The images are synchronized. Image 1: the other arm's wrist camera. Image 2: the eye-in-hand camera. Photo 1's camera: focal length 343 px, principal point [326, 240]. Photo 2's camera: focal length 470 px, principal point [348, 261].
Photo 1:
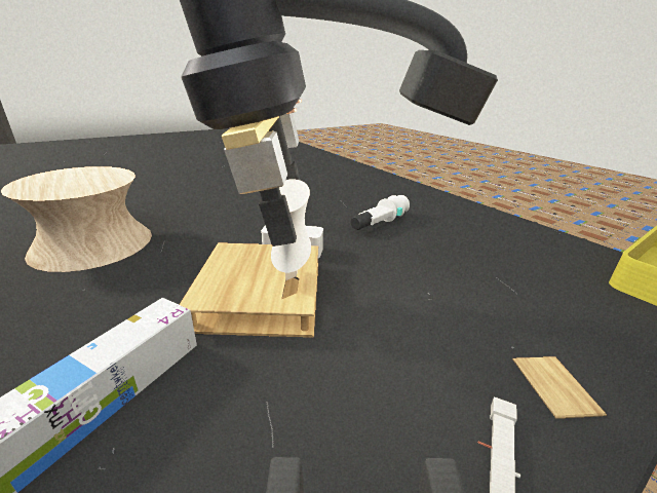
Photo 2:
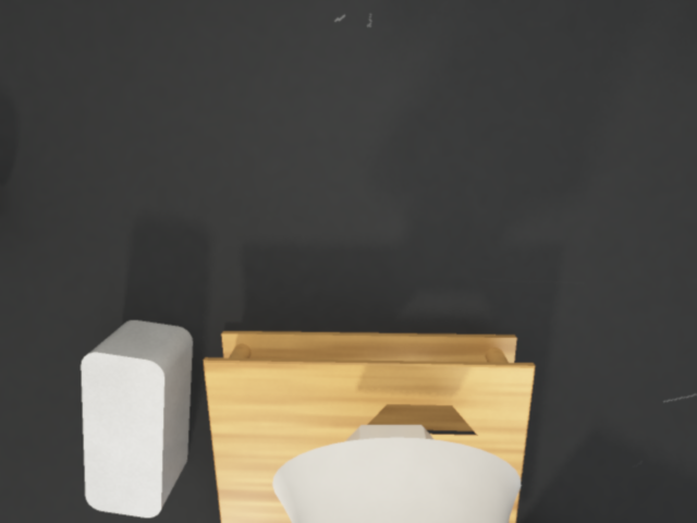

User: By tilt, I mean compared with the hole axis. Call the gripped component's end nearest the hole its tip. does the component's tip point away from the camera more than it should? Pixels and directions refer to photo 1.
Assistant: yes
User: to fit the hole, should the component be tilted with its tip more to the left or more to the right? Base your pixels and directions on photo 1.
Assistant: left
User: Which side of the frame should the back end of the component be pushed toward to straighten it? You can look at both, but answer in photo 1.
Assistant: Right
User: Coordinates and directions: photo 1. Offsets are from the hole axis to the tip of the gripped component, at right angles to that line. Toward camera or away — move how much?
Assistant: 7.3 mm toward the camera.
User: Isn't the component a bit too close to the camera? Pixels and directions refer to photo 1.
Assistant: No
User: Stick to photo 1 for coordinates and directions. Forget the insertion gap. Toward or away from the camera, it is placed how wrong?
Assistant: Too far away from the camera
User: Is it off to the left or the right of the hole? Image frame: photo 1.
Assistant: right
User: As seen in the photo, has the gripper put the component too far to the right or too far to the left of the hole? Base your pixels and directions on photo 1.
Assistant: It has put it too far to the right.
